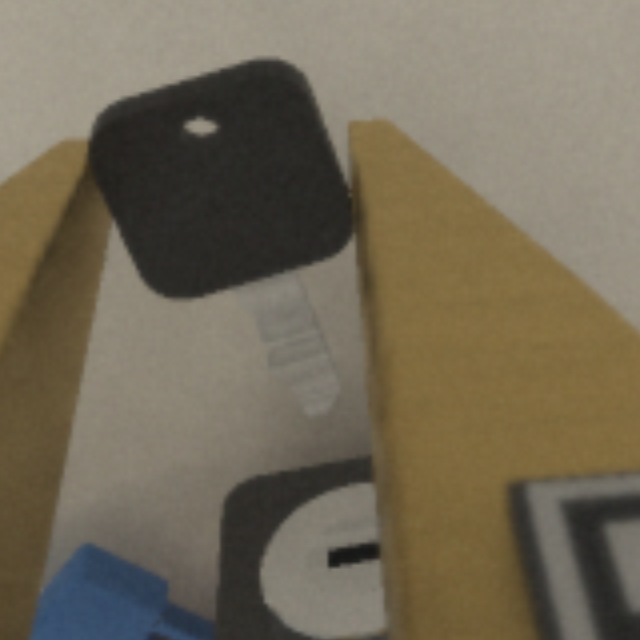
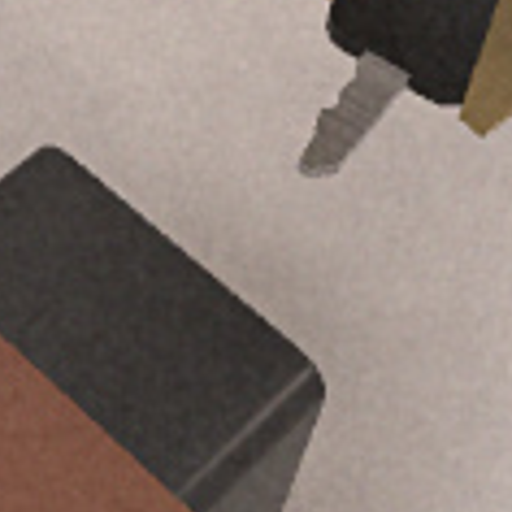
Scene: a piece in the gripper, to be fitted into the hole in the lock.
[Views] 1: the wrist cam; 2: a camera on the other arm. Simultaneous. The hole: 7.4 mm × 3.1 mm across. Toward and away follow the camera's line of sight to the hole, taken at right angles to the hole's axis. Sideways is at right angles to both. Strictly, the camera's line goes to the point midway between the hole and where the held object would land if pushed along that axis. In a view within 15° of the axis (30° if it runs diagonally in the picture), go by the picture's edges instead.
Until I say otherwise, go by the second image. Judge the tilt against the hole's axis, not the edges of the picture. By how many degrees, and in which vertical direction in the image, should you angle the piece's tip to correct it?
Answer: 8.1° up

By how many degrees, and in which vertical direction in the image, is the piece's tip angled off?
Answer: 8.1° down

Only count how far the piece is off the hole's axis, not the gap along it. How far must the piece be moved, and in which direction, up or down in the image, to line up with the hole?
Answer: 1.5 mm down

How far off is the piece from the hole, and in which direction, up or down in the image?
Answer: 1.5 mm up

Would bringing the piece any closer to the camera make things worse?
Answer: Yes

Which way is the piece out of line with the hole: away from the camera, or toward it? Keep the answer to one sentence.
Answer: It is out of line toward the camera.
